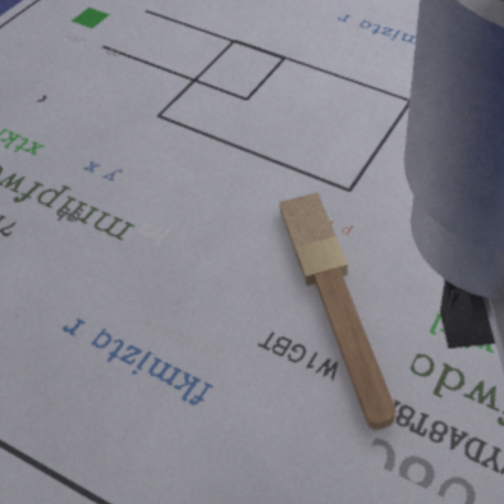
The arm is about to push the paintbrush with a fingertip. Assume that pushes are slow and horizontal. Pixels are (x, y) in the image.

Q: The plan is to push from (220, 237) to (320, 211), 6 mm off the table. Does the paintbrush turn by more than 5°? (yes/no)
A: yes
